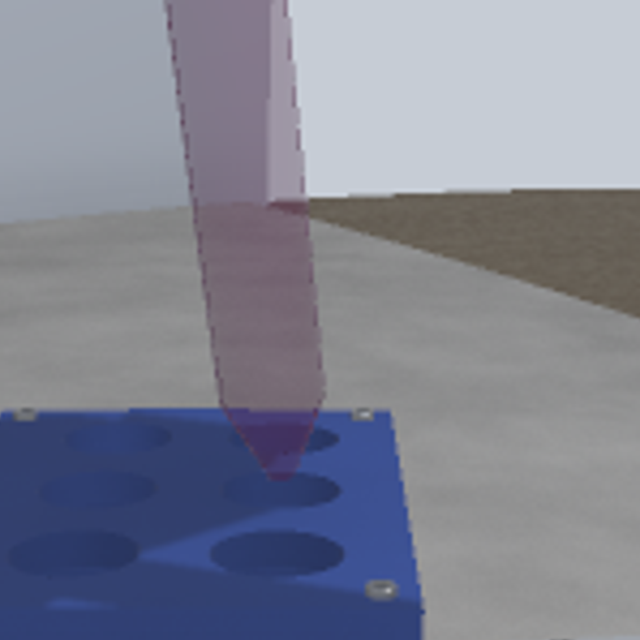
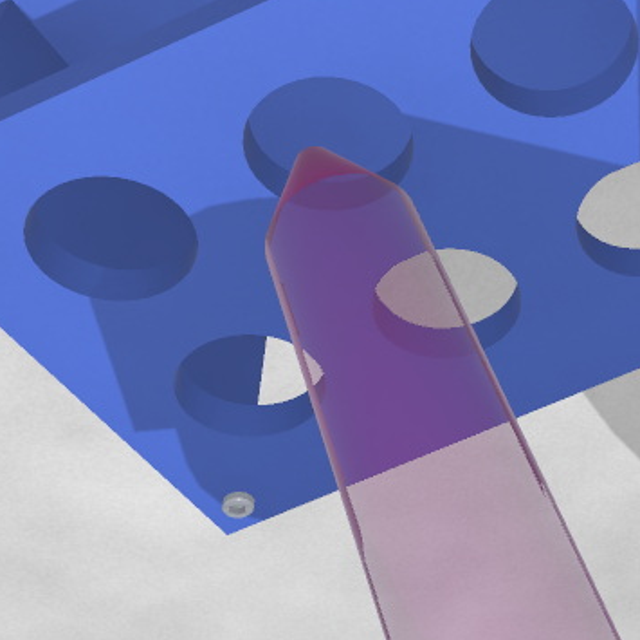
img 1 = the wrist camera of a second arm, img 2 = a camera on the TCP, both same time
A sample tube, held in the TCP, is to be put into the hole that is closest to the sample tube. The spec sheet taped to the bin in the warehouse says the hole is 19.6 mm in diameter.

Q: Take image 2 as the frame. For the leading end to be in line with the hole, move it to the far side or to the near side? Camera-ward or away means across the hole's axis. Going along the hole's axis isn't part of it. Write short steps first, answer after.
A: Image 2: leading end at (313, 160), hole at (329, 146)
Image 1: leading end at (281, 475), hole at (280, 489)
Let g be the gap along the axis, d the offset away from image 2's camera, and s the offset to the right in image 2
s ≈ -1.6 mm
In image 2 it looks 1.9 mm out along the axis: 0.59 g + 0.81 d + 0.01 s = 1.9
In image 1 it looks 2.3 mm out along the axis: 0.95 g + 0.18 d - 0.25 s = 2.3
Solving: g = 1.8 mm, d = 1.1 mm
So: near side
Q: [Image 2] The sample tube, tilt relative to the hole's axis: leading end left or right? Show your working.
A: Leading end at (313, 160)
50 mm back along its center line: (435, 471)
If it were straight, that would be at (275, 506)
The difference has a component of 156.5 px right
At about 11.7 px/mm, that's 156.5 / 11.7 = 13.4 mm
Its tail end leans asin(13.4 / 50) = 16° that way, so its leading end points left
So: left
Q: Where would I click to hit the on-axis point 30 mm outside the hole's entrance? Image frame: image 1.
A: (283, 307)
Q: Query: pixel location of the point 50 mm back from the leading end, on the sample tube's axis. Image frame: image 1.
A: (247, 190)
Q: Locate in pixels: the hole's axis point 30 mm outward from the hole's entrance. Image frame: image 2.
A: (312, 322)
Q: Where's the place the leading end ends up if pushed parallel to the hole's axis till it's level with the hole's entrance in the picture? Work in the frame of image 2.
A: (314, 151)
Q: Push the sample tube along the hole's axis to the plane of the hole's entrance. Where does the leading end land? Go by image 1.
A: (281, 486)
